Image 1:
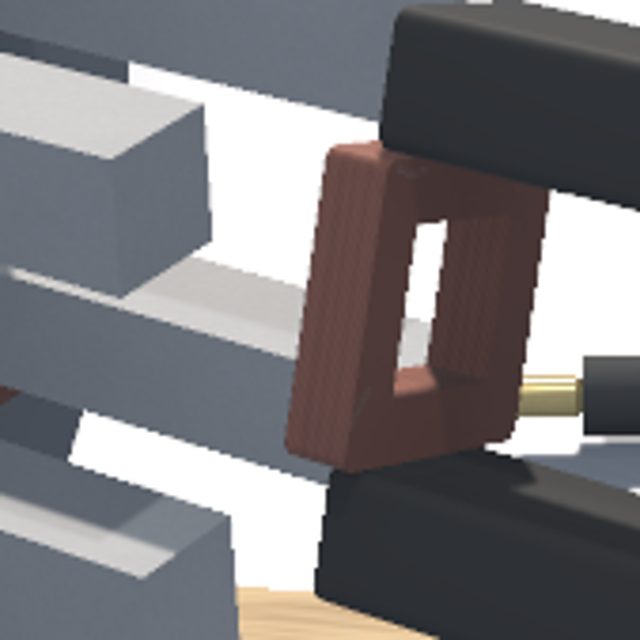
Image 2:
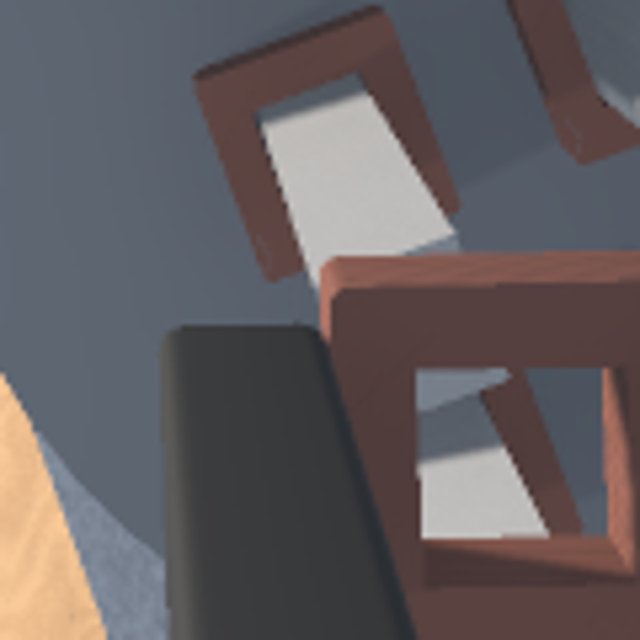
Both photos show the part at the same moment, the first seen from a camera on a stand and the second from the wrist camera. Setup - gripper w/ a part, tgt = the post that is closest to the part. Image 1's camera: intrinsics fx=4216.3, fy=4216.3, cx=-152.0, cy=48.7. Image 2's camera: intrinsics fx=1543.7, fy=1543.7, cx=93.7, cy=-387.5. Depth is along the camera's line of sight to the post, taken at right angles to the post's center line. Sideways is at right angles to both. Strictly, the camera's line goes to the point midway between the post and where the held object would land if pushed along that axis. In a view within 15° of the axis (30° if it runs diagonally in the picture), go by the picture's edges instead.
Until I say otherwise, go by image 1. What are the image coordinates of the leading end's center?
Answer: (390, 288)
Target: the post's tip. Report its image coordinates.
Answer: (162, 200)
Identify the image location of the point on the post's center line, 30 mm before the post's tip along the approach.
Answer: (461, 281)
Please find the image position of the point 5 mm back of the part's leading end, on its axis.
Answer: (442, 302)
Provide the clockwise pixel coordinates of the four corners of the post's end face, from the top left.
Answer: (110, 159), (203, 103), (213, 240), (121, 299)
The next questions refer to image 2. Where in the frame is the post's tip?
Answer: (411, 332)
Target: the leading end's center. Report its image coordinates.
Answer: (503, 434)
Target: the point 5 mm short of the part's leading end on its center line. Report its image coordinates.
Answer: (522, 469)
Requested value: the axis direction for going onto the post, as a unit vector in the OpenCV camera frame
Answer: [0.02, 0.06, 1.00]
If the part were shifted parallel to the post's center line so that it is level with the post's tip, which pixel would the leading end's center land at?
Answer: (439, 309)
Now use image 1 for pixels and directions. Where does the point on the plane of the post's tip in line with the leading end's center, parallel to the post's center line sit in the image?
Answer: (171, 228)
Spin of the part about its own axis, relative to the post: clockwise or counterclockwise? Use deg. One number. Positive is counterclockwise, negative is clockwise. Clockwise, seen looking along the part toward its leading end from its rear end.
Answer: -19
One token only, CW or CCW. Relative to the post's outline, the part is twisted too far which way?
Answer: CW
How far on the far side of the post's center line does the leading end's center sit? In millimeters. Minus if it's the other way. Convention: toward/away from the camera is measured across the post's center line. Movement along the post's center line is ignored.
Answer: 2.3
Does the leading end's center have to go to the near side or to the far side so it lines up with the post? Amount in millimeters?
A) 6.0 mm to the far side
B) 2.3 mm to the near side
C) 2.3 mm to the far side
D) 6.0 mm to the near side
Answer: B
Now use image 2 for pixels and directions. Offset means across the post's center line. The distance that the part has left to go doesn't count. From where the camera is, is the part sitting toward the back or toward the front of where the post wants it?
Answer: front
